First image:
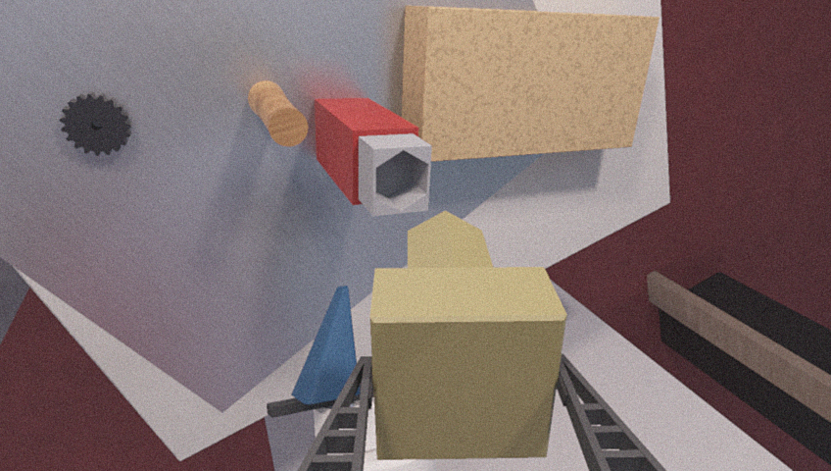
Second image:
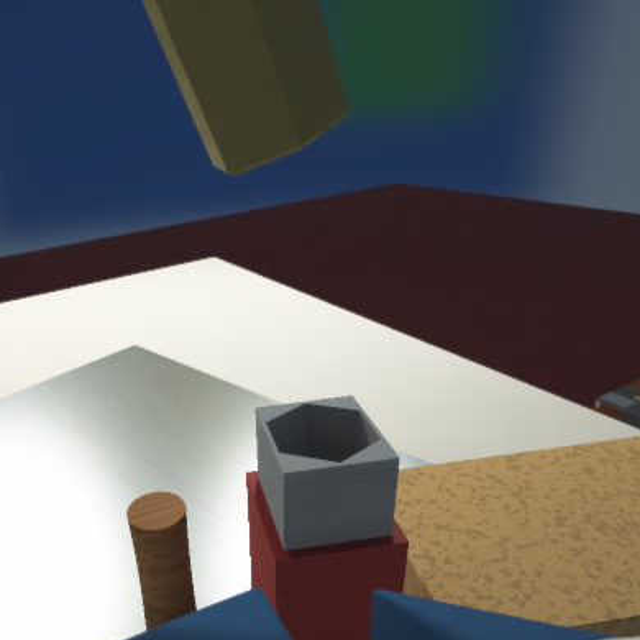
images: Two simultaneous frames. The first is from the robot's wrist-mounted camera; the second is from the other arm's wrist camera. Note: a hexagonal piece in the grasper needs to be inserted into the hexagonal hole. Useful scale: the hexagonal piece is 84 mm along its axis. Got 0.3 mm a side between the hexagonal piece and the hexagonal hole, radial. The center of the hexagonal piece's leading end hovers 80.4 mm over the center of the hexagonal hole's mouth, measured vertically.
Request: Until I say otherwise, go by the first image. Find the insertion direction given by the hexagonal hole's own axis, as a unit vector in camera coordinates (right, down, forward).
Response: [-0.37, -0.39, 0.84]

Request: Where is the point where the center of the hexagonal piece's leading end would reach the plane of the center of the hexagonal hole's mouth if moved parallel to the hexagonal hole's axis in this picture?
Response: [380, 185]

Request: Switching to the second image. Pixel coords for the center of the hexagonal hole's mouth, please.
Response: [321, 430]

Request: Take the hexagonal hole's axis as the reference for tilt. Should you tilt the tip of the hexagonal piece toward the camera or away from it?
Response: toward

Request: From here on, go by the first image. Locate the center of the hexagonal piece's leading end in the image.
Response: [444, 248]

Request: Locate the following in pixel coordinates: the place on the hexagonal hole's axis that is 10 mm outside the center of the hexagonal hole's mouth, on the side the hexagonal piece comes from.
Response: [409, 187]

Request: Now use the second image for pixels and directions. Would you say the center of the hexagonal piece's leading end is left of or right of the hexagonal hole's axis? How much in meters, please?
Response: left, 0.0113 m

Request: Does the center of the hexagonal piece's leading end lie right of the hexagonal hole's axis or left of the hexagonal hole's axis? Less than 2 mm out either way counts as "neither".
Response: left

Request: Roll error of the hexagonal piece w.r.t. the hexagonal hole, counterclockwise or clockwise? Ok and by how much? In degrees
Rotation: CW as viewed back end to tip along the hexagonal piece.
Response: counterclockwise, 3°

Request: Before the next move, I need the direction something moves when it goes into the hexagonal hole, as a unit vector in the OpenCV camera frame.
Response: [0.08, 0.88, 0.47]

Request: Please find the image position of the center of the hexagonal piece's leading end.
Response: [279, 144]

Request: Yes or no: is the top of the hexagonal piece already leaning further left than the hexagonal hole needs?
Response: yes

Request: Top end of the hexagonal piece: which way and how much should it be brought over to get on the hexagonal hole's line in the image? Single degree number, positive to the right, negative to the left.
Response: 20°

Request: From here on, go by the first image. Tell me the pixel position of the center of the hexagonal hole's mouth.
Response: [402, 181]

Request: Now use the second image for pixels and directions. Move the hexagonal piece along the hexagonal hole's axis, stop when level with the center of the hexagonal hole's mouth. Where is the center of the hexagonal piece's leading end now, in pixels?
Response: [282, 438]

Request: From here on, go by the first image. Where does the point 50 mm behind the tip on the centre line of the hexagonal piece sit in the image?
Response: [454, 319]

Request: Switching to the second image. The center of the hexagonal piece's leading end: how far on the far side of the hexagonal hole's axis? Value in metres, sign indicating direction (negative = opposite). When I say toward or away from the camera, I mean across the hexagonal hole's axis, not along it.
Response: -0.0048

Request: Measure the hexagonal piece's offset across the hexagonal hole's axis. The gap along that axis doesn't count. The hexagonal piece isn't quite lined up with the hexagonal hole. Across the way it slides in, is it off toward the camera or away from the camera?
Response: toward

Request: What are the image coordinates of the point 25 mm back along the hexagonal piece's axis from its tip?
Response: [236, 28]

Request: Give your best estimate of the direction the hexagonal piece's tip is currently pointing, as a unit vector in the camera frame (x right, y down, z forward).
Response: [0.43, 0.77, 0.48]

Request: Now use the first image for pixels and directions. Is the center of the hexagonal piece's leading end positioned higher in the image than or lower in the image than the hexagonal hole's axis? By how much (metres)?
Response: lower, 0.0009 m

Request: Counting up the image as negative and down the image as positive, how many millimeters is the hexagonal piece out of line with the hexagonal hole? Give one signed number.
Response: +0.9 mm
